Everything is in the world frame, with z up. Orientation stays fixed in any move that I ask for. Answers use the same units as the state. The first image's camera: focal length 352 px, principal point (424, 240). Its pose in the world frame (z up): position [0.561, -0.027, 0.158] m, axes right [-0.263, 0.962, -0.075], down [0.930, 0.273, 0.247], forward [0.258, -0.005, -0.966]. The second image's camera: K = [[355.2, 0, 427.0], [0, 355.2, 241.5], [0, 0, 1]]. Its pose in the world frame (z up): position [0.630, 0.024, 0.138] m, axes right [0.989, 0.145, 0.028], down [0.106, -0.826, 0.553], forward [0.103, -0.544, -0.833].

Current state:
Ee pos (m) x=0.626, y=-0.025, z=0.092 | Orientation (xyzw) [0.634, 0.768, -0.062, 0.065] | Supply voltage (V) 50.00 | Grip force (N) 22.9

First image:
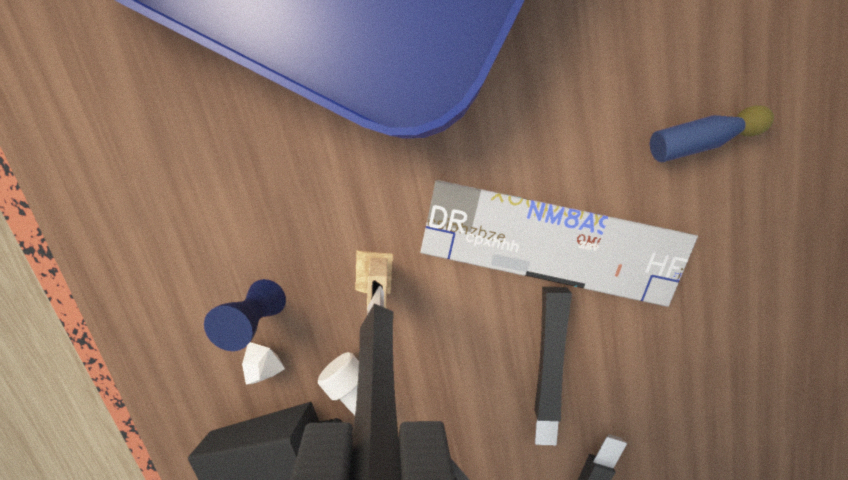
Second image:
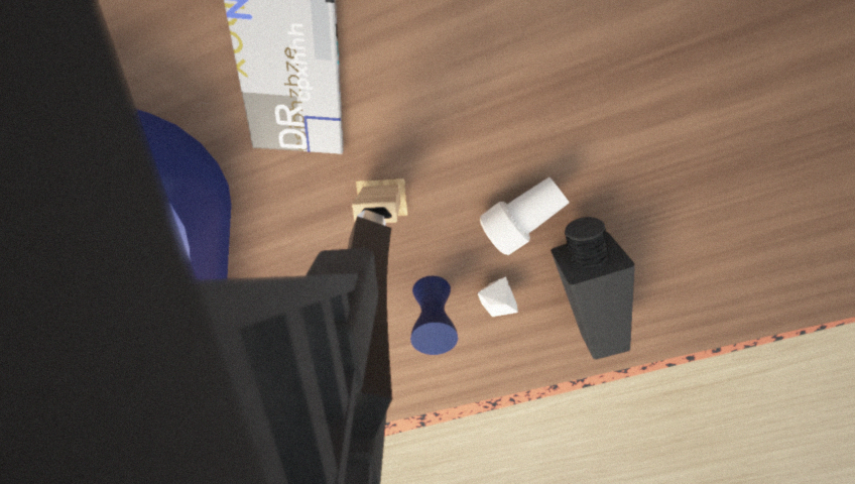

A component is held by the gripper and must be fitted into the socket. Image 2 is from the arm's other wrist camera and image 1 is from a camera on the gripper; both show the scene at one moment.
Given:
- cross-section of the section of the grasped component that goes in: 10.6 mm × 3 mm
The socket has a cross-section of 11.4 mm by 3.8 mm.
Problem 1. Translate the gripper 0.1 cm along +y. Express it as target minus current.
x=0.000, y=0.001, z=0.000
